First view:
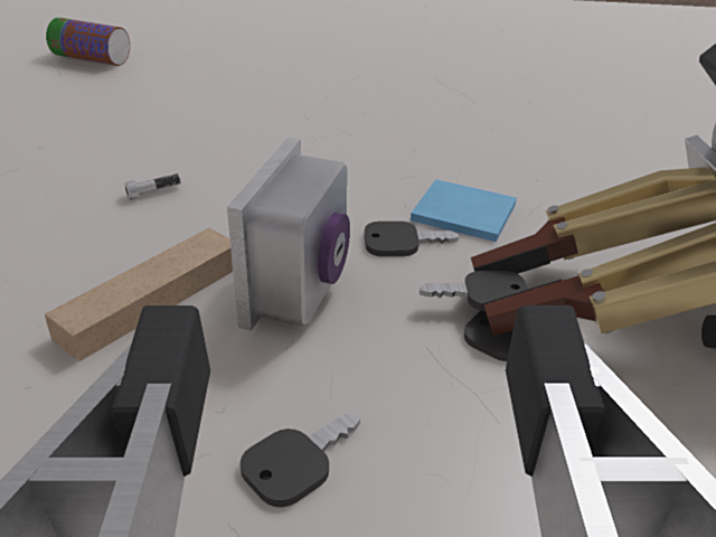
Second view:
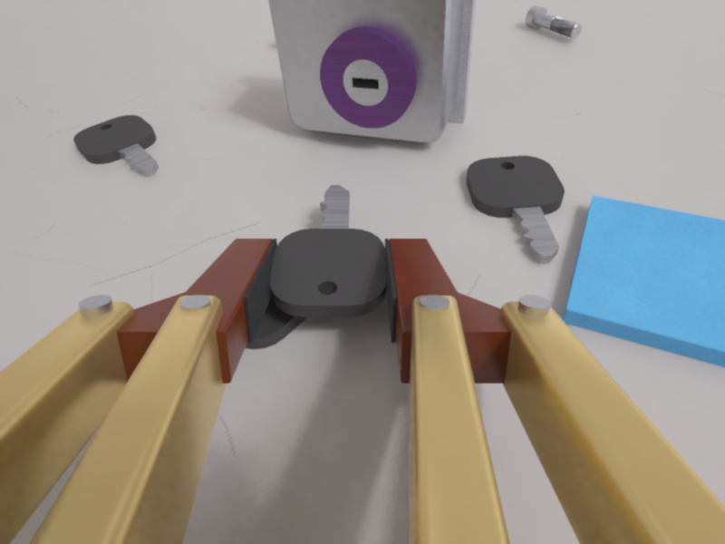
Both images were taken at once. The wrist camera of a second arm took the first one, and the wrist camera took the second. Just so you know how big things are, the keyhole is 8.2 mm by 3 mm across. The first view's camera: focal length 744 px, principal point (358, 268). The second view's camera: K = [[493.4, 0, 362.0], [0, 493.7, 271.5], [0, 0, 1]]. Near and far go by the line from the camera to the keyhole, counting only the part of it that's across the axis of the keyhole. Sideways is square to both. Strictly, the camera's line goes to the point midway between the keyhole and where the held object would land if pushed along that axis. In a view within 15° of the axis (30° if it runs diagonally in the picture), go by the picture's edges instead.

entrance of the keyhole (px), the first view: (339, 249)
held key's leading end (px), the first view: (419, 291)
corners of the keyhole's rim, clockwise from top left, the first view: (342, 240), (342, 247), (336, 257), (336, 251)
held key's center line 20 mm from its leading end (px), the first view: (469, 290)
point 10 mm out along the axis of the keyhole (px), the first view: (363, 254)
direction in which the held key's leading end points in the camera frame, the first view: [-1.00, 0.01, -0.02]
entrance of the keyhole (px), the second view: (365, 83)
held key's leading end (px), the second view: (335, 189)
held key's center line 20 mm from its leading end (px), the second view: (332, 237)
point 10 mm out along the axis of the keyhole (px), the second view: (354, 98)
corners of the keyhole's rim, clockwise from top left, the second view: (351, 77), (378, 79), (378, 89), (352, 87)
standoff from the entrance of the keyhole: 33.5 mm
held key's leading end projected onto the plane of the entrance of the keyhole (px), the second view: (373, 127)
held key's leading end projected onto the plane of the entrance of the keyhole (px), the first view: (340, 275)

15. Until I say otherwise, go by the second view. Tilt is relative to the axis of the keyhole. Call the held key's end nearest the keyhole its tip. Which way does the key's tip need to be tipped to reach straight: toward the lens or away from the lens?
Toward the lens, by 11°.

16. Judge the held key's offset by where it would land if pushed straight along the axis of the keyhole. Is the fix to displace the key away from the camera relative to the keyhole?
No

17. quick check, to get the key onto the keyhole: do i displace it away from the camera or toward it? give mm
toward the camera, 10.6 mm

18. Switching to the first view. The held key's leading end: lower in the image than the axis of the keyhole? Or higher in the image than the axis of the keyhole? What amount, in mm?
10.2 mm lower

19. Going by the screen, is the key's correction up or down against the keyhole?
The correction is up on the screen.
